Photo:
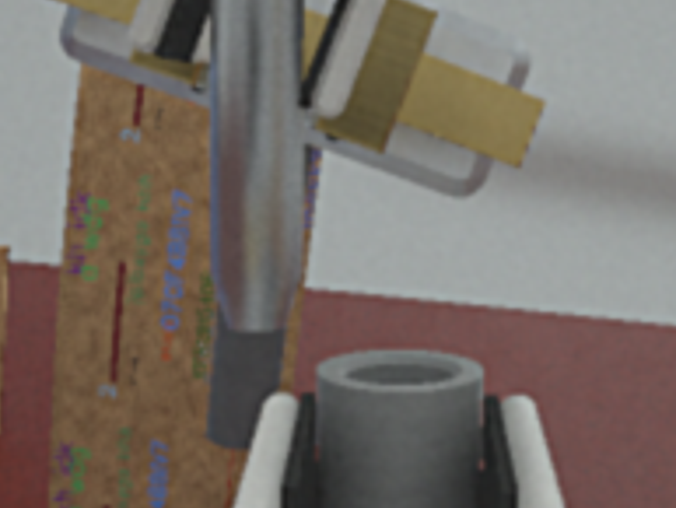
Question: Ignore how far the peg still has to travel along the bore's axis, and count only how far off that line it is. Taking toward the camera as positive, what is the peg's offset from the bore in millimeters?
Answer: -21.6 mm

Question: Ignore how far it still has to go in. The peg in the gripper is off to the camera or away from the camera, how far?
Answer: Away from the camera, 21.6 mm.

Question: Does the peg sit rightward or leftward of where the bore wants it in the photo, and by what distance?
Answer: Leftward, 20.0 mm
